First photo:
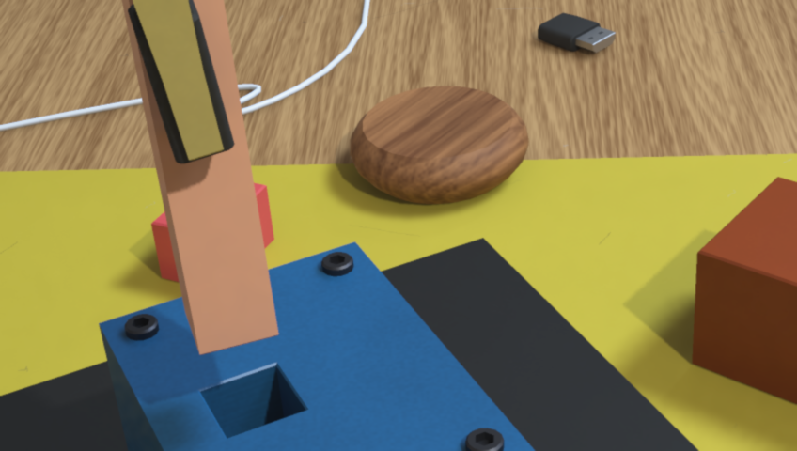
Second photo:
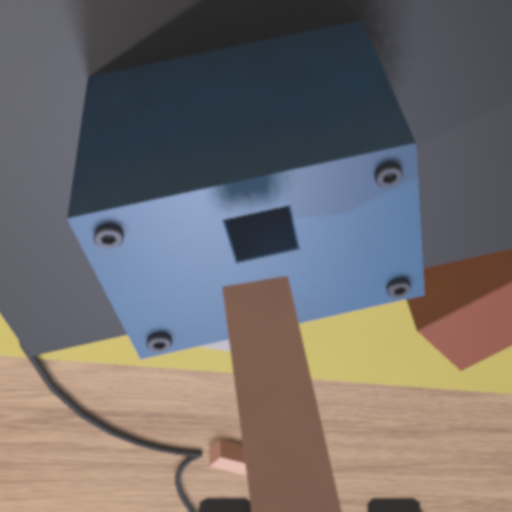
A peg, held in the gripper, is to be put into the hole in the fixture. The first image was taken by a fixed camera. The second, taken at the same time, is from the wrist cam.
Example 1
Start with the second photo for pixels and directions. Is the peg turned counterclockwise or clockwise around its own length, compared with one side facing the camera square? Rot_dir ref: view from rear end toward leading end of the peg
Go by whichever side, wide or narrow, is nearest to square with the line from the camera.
clockwise
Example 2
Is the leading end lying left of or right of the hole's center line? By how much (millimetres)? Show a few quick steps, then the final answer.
Leading end at [256, 300], hole at [262, 235]
Gap along the axis ≈ 15.3 mm
Pushed straight in, it lands at [247, 231]
Its miss has a component of 14.0 px left
Scale that way ≈ 5.46 px/mm
Offset = 14.0 / 5.46 = 2.6 mm
Answer: 2.6 mm left
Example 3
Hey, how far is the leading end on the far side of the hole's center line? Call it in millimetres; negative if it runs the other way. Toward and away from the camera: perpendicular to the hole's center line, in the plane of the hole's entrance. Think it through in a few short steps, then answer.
The second photo: leading end at [256, 300], hole at [262, 235]
The first photo: leading end at [231, 325], hole at [252, 399]
Let g be the gap along the axis, d the offset away from the second photo's camera, and s the offset to the right in the second photo
s ≈ -2.6 mm
In the second photo it looks 10.4 mm out along the axis: 0.75 g + 0.67 d + 0.01 s = 10.4
In the first photo it looks -1.1 mm across the axis (right is positive): 0.99 d - 0.16 s = -1.1
Solving: g = 15.3 mm, d = -1.5 mm
Answer: -1.5
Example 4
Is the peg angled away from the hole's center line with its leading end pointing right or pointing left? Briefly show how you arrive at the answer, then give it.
Leading end at [256, 300]
30 mm back along its center line: [289, 484]
If it were straight, that would be at [280, 486]
The difference has a component of 8.8 px right
At about 7.61 px/mm, that's 8.8 / 7.61 = 1.2 mm
Its rear end leans asin(1.2 / 30) = 2° that way, so its leading end points left
Answer: left
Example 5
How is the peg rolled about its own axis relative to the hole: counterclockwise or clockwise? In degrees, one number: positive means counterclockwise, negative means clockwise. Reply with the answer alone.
-8
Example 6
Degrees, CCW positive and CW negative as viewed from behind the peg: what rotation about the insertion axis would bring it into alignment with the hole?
8°
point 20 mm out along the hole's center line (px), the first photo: [233, 284]
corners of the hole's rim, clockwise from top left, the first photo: [199, 389], [275, 363], [306, 408], [226, 437]
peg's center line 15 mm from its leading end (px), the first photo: [214, 230]
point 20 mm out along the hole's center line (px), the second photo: [276, 327]
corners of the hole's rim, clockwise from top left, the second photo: [224, 220], [289, 206], [298, 248], [237, 262]
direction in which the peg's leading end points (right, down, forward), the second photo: [-0.20, -0.59, 0.78]
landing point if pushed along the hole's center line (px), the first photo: [246, 412]
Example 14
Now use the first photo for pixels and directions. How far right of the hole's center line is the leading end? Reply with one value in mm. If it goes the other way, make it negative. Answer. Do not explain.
-1.1
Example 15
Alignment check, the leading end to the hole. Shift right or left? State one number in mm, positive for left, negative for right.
-1.1
